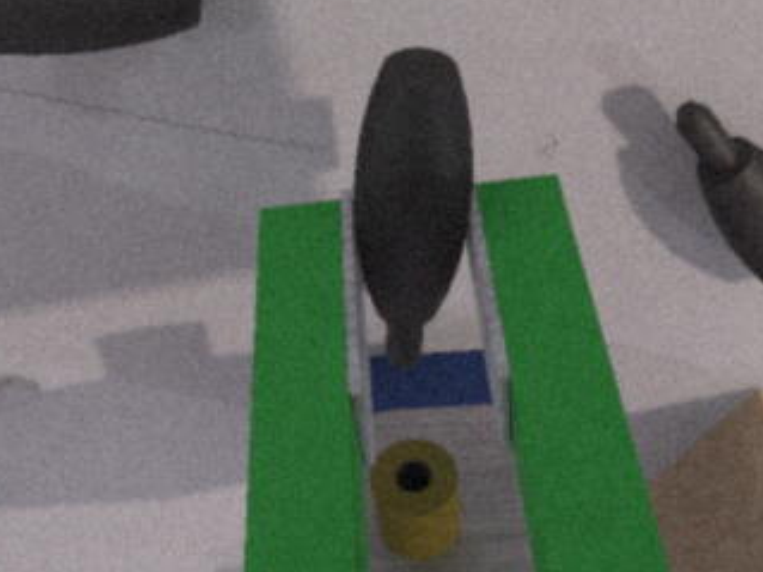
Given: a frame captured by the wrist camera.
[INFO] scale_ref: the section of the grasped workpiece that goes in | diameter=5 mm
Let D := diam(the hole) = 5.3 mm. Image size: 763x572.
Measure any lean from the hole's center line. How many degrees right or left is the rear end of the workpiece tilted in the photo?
6° right.
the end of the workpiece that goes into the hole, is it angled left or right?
left
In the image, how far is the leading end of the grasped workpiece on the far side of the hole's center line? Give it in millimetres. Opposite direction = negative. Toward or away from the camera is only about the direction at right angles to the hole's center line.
8.9
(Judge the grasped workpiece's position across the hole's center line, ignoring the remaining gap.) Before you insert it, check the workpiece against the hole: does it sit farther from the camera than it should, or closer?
Farther
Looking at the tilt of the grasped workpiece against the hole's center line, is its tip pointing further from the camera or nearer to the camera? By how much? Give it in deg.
2° nearer
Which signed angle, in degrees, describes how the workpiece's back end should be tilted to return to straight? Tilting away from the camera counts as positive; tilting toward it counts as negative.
-2°
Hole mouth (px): [413, 476]
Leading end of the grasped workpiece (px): [402, 361]
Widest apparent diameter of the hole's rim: 38 px
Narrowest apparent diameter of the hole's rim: 33 px
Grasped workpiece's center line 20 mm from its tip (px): [409, 256]
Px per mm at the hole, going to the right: 7.1
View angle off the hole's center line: 31°
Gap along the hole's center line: 14.7 mm
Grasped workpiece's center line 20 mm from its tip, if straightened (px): [391, 261]
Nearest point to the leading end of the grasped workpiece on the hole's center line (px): [406, 416]
